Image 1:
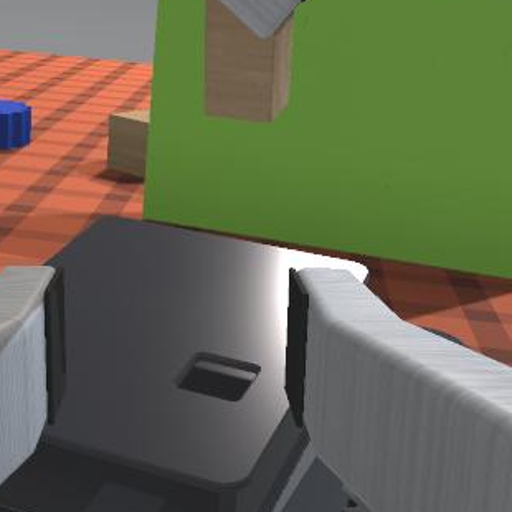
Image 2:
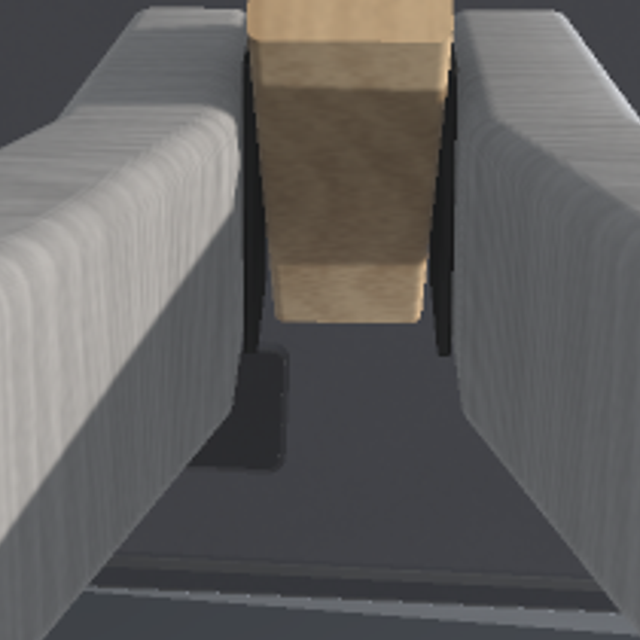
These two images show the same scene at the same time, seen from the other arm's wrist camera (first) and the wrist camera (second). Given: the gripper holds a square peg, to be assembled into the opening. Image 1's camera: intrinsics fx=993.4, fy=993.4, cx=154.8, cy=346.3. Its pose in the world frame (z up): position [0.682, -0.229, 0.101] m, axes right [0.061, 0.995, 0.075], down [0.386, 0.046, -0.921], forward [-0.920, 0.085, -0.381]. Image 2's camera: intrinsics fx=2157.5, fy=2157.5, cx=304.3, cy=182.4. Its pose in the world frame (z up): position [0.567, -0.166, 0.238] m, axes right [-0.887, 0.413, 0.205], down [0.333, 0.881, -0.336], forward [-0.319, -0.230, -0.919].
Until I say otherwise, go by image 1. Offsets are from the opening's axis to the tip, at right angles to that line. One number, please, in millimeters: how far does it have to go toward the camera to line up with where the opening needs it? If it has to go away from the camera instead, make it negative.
+10.1 mm

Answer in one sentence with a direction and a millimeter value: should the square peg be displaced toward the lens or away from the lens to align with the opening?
It should be displaced 10.1 mm toward the lens.

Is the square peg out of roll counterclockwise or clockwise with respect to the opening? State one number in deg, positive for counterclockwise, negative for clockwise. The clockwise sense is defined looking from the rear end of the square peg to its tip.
2

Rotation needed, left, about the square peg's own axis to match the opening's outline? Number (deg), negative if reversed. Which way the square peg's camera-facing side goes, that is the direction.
2
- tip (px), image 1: (247, 107)
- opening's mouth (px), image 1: (217, 375)
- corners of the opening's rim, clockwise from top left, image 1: (198, 352), (260, 366), (237, 400), (173, 384)
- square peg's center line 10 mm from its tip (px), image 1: (249, 49)
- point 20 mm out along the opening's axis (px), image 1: (221, 282)
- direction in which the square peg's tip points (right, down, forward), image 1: [0.02, 0.83, 0.56]
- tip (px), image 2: (348, 253)
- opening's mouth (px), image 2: (220, 405)
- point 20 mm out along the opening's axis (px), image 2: (219, 351)
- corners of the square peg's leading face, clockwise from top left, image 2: (277, 184), (420, 186), (421, 323), (274, 321)
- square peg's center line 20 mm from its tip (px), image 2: (348, 164)
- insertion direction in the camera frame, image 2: [-0.03, 0.35, 0.94]
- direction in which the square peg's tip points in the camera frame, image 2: [0.02, 0.36, 0.93]
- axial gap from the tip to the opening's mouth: 49.0 mm
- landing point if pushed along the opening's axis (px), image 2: (322, 405)
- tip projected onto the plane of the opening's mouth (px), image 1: (234, 348)
